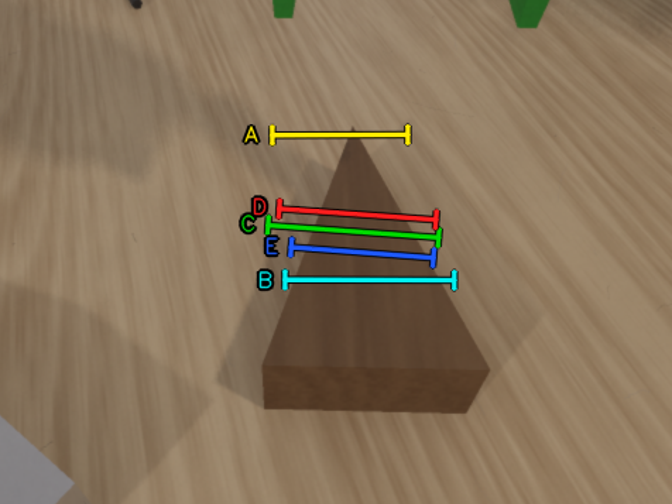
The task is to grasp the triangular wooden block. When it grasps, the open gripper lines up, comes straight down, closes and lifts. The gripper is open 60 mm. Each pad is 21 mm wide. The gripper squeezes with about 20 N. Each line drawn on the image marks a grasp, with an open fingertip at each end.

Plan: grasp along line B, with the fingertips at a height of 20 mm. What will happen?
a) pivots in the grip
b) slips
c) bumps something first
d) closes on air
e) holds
e
